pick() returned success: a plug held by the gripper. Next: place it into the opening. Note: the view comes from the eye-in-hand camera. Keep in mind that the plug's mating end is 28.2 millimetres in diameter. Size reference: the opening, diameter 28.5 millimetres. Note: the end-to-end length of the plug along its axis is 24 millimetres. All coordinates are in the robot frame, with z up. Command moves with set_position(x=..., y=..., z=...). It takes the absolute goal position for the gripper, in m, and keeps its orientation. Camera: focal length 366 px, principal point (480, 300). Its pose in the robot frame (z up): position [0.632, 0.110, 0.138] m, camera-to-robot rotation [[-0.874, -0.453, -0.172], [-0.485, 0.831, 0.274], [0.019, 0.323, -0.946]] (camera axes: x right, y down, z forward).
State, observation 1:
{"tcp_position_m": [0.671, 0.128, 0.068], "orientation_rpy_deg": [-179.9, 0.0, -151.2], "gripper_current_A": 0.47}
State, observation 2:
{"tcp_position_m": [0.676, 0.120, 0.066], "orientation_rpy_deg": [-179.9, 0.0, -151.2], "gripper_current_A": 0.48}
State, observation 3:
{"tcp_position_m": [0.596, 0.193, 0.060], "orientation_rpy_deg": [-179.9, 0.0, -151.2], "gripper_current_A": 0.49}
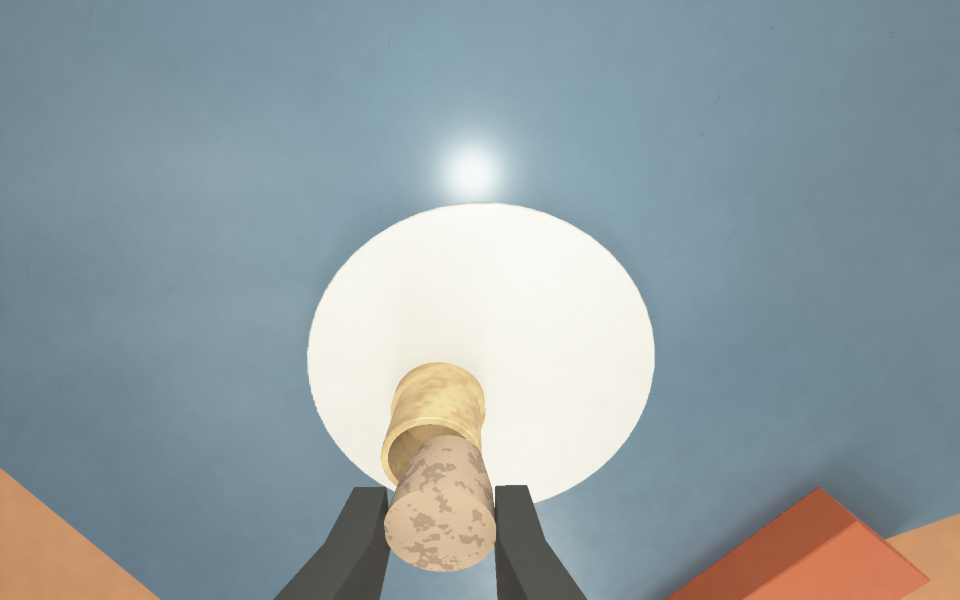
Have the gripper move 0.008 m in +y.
set_position(x=0.596, y=0.201, z=0.060)
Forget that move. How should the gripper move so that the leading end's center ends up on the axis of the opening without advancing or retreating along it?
set_position(x=0.601, y=0.196, z=0.060)
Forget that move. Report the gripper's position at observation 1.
[0.671, 0.128, 0.068]
